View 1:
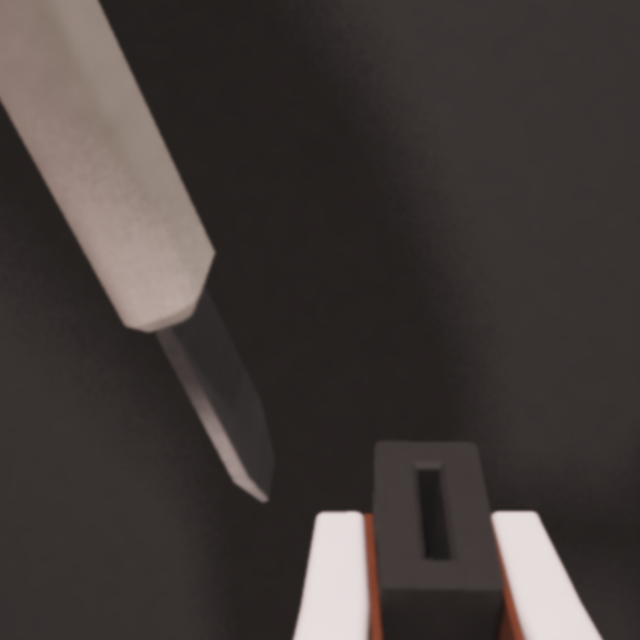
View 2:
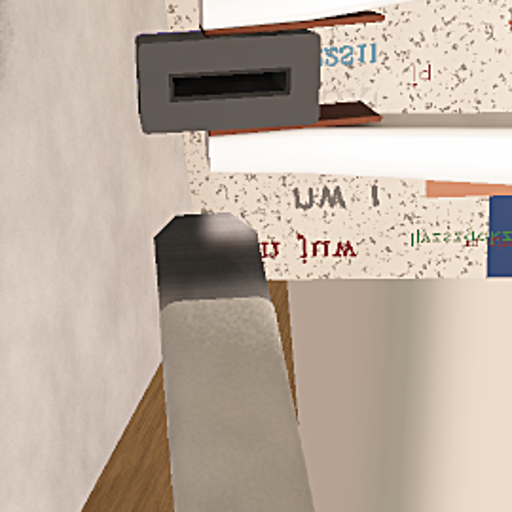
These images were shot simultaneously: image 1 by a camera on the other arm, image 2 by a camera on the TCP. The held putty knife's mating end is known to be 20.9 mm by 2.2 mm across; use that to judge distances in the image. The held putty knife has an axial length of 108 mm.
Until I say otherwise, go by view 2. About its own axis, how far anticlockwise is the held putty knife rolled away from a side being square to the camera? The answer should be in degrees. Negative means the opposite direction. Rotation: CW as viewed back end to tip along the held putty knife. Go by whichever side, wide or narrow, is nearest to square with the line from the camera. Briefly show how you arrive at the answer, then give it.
Across its tip, its midline runs from (175, 217) to (229, 214)
Square to the camera, that would run from (175, 220) to (228, 211)
So it's rolled about 7° clockwise
Answer: -7

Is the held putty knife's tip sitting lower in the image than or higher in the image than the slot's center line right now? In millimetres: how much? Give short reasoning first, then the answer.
Tip at (202, 215), slot at (230, 84)
Gap along the axis ≈ 0.4 mm
Pushed straight in, it lands at (202, 215)
Its miss has a component of 130.6 px toward the bottom of the picture
Scale that way ≈ 5.1 px/mm
Offset = 130.6 / 5.1 = 25.6 mm
Answer: Lower, 25.6 mm

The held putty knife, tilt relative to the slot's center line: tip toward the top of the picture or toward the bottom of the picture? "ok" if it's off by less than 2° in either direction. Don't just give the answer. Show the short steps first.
Tip at (202, 215)
50 mm back along its center line: (224, 378)
If it were straight, that would be at (227, 288)
The difference has a component of 96.9 px toward the bottom of the picture
At about 5.59 px/mm, that's 96.9 / 5.59 = 17.3 mm
Its back end leans asin(17.3 / 50) = 20° that way, so its tip points toward the top of the picture
Answer: Up

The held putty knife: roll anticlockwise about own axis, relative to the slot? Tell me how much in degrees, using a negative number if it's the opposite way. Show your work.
Across its tip, its midline runs from (175, 217) to (229, 214)
Matched to the slot, that would run from (175, 217) to (229, 214)
So it's rolled about 0°
Answer: 0

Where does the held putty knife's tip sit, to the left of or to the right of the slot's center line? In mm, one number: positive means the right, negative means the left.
-4.6

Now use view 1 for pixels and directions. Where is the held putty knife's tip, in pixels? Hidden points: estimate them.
(268, 479)

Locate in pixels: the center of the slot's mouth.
(433, 507)

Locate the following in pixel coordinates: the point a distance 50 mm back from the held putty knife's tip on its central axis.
(117, 178)

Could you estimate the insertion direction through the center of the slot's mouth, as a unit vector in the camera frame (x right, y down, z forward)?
[0.00, 0.82, 0.58]

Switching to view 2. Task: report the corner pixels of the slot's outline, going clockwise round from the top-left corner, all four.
(173, 78), (286, 71), (286, 91), (173, 97)

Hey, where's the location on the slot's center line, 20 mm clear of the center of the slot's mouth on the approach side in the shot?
(241, 98)

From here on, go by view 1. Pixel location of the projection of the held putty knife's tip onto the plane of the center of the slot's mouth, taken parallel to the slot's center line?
(268, 481)

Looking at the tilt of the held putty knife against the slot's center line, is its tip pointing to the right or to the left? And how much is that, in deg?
Right, 20°
